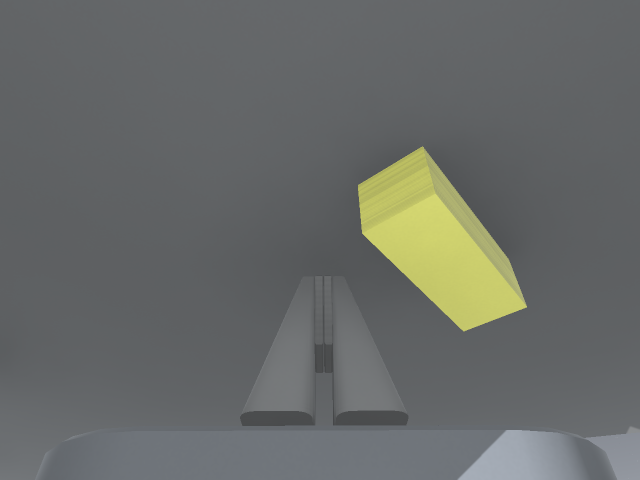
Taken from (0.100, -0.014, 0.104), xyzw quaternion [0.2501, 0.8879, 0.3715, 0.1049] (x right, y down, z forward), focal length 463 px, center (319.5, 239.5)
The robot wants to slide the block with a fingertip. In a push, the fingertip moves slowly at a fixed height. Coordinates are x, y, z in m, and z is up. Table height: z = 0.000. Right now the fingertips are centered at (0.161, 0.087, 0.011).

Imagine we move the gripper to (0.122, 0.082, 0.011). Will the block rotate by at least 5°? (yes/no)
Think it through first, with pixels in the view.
The push goes from (323, 291) to (430, 239).
In the view, it goes mostly right.
The center of mass is at (445, 248).
The push's line passes above the center of mass.
Pushing right, above the center of mass, turns it clockwise.
Answer: yes
